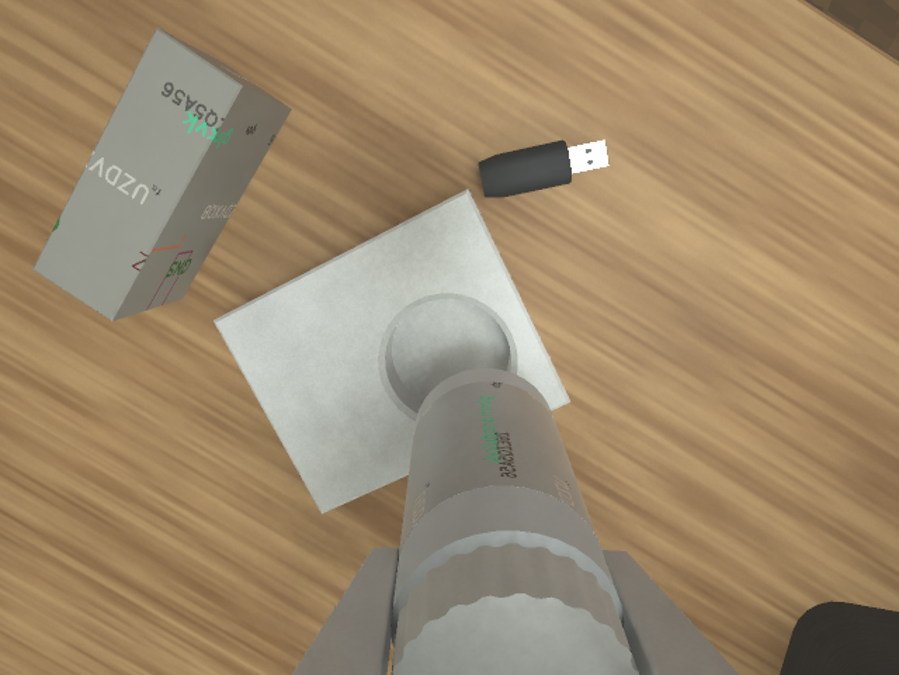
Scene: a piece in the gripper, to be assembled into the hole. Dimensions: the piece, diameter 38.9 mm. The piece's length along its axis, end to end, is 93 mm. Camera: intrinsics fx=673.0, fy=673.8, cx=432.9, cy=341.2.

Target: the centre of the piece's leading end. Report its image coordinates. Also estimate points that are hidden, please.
(484, 431)

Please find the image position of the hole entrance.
(447, 362)

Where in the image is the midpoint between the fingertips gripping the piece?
(498, 561)

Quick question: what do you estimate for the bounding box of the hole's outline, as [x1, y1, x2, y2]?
[384, 299, 511, 423]

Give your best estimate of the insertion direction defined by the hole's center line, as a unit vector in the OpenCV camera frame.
[0.08, -0.20, 0.98]

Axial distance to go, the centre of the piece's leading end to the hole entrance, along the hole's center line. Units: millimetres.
Hard to tell when looking along the axis: probably 23 to 46 mm. A look from the side would settle it.

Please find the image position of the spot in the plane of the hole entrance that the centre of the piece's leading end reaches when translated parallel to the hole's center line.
(484, 400)

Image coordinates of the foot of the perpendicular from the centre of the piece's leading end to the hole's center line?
(441, 387)

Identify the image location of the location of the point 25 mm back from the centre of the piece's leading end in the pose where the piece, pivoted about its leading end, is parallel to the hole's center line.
(483, 465)

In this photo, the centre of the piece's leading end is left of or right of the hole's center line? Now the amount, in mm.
13.0 mm right

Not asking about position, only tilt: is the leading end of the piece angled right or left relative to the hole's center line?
Left

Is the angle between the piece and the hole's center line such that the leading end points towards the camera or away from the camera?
Towards

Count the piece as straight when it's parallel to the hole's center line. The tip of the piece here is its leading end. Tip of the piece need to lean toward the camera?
No

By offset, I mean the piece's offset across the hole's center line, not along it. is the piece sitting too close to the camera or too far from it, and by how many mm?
too far from the camera, 11.2 mm

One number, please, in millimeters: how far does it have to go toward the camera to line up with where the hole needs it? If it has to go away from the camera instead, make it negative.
+11.2 mm
